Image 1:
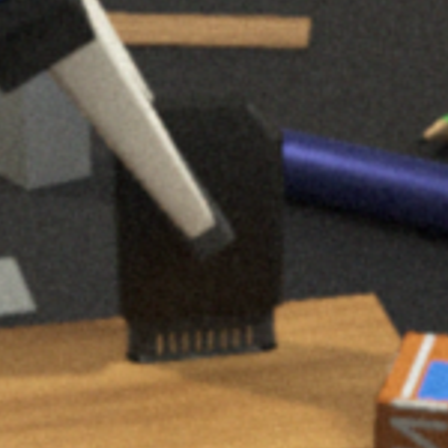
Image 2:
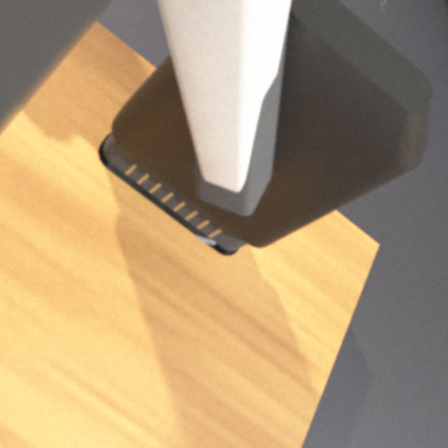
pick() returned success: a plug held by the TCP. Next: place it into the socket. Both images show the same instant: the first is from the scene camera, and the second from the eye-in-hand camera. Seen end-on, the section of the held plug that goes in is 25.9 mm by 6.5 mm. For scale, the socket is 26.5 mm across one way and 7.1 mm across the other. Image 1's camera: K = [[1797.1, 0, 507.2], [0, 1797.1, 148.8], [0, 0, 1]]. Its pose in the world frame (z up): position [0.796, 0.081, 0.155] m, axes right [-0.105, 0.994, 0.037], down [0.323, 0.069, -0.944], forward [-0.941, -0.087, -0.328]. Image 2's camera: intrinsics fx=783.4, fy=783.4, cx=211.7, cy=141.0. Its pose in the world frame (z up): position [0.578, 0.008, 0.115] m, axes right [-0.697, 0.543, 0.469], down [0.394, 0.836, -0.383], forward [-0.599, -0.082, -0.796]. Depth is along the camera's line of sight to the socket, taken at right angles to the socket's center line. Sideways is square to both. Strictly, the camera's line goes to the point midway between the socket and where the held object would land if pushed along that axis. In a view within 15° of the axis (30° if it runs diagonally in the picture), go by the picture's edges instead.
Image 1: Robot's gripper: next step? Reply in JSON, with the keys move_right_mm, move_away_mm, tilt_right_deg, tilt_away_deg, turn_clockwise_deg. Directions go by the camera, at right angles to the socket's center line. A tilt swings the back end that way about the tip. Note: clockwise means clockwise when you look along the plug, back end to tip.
{"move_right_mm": 0.0, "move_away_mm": -0.1, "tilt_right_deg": 0, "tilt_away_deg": 0, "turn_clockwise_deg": 0}
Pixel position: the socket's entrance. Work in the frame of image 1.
(202, 349)
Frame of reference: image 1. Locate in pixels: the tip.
(202, 344)
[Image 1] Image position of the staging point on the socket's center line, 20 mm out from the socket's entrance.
(200, 245)
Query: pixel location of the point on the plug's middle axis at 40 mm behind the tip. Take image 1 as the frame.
(197, 130)
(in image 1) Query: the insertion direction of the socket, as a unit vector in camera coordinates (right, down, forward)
[-0.04, 0.94, 0.33]
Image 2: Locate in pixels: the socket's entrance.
(173, 193)
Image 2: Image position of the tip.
(176, 190)
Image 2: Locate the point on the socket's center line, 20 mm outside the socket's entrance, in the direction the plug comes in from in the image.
(239, 143)
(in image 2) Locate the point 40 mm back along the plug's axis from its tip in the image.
(335, 68)
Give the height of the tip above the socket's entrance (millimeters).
1.0 mm
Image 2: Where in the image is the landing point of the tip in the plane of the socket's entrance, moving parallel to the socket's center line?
(173, 192)
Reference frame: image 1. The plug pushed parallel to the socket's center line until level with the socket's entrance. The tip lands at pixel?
(202, 349)
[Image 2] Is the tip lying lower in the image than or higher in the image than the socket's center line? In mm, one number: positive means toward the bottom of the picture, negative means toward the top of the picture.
0.0
